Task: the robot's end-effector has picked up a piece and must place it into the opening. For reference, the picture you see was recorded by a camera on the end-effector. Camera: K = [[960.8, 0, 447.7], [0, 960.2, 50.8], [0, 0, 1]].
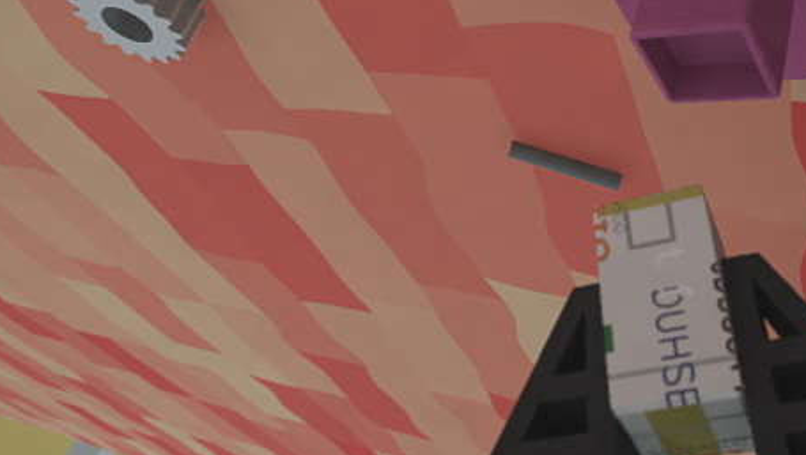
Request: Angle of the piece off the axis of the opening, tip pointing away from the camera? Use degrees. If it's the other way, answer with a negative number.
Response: 12

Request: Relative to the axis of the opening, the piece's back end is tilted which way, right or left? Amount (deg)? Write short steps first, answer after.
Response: Tip at (659, 224)
20 mm back along its center line: (679, 361)
If it were straight, that would be at (628, 369)
The difference has a component of 48.3 px right
At about 8.67 px/mm, that's 48.3 / 8.67 = 5.6 mm
Its back end leans asin(5.6 / 20) = 16° that way, so its tip points left
So: right, 16 deg

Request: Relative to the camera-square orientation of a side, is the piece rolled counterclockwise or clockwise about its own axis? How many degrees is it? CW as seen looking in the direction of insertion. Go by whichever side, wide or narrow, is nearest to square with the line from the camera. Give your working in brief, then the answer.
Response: Across its tip, its midline runs from (611, 234) to (707, 214)
Square to the camera, that would run from (610, 230) to (708, 219)
So it's rolled about 9° counterclockwise
So: counterclockwise, 9 deg

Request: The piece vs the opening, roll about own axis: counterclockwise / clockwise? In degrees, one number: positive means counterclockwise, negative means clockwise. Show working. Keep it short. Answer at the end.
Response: Across its tip, its midline runs from (611, 234) to (707, 214)
Matched to the opening, that would run from (613, 237) to (706, 211)
So it's rolled about 6° clockwise
So: -6
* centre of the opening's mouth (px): (704, 67)
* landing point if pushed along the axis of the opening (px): (691, 69)
